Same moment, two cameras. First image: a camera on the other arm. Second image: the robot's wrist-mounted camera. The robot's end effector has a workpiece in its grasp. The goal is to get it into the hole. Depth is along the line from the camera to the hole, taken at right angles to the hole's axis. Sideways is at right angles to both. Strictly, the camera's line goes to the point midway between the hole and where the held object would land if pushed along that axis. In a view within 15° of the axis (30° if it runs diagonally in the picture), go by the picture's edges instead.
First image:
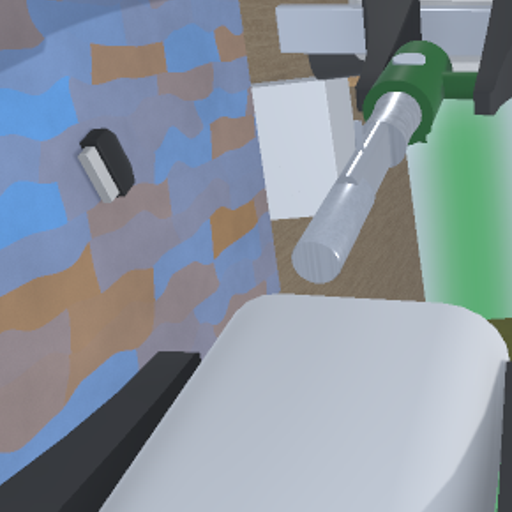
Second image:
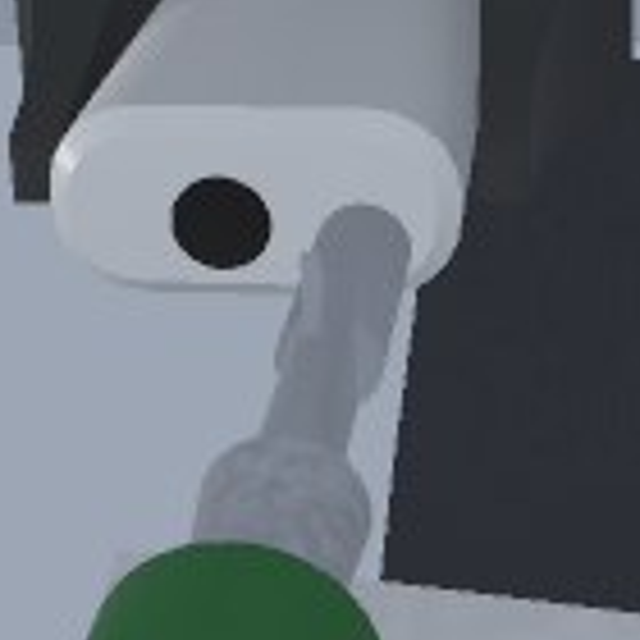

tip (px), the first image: [315, 262]
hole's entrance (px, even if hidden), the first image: [391, 355]
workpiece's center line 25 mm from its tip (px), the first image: [359, 183]
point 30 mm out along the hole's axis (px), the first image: [430, 237]
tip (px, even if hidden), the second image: [363, 246]
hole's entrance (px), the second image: [221, 223]
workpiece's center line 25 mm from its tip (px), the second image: [321, 389]
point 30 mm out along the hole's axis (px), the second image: [146, 387]
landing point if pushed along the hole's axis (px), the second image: [382, 180]
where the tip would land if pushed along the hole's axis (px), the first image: [282, 320]
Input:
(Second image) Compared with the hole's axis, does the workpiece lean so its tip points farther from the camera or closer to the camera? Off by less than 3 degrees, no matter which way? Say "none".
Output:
none
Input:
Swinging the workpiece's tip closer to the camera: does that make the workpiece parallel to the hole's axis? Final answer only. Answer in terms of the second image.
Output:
yes
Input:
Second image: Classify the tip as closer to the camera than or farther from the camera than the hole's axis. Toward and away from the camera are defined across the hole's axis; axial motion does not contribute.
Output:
closer
